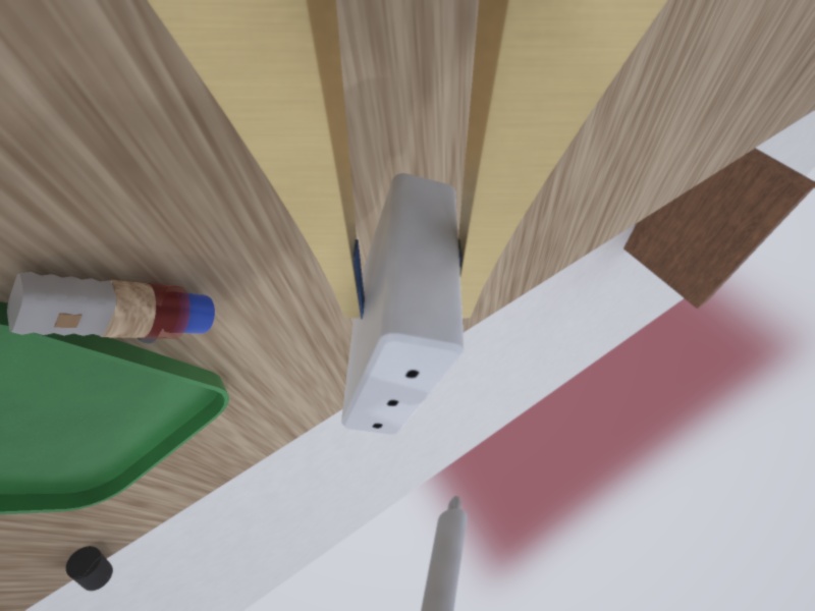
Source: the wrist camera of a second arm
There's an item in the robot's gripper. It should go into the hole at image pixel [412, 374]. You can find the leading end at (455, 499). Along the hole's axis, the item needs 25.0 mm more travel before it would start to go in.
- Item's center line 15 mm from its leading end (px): (444, 565)
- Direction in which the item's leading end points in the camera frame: [0.24, -0.51, 0.83]
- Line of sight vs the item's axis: 55.4°
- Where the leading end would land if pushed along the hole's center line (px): (452, 396)
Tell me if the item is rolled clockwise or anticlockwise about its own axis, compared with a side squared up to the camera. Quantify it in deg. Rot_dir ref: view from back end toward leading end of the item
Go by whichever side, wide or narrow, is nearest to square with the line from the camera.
Can't tell exactly from this view: somewhere between 42.0° clockwise and 14.0° clockwise. I'd look again from closer, or from another side.
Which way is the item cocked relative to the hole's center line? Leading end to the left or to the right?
Right
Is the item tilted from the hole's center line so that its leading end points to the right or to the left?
Right
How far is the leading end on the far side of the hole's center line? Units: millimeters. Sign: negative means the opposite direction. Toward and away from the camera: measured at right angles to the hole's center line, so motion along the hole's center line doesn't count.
13
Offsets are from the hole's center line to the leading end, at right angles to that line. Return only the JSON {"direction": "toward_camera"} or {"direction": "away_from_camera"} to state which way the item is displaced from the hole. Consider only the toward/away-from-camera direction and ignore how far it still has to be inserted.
{"direction": "away_from_camera"}
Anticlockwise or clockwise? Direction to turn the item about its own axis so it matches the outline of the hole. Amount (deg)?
Can't tell exactly from this view: probably between 14.0° clockwise and 14.0° anticlockwise. I'd look again from closer, or from another side.
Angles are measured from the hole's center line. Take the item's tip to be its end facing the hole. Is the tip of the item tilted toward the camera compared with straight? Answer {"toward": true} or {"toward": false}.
{"toward": false}
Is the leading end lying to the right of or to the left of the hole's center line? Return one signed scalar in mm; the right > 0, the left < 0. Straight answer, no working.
10
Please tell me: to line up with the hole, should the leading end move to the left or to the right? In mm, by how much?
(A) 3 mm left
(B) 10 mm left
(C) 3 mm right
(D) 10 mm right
B
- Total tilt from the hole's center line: 25.5°
